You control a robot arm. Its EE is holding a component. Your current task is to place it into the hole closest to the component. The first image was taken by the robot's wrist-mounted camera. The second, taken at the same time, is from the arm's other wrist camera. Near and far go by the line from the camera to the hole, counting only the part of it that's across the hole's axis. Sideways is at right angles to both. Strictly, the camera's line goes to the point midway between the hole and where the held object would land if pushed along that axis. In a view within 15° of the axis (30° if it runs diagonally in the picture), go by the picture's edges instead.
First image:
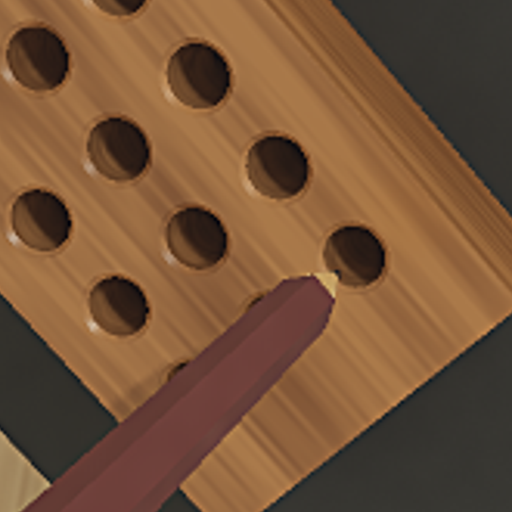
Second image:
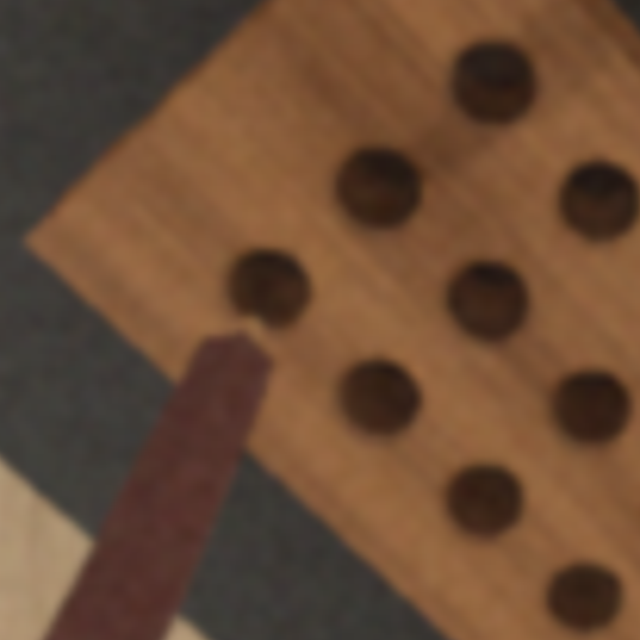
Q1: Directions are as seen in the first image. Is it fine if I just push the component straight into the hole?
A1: Yes. It's lined up and straight, so push it straight in.
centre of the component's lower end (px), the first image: (337, 272)
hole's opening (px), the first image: (352, 258)
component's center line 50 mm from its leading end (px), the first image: (219, 387)
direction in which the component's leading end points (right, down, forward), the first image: [0.11, -0.32, 0.94]
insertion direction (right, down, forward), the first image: [0.11, -0.32, 0.94]
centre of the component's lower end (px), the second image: (257, 317)
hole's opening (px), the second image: (268, 291)
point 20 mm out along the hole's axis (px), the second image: (241, 350)
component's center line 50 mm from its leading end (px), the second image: (170, 504)
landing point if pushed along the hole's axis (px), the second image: (268, 292)
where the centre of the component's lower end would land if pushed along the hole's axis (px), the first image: (352, 257)
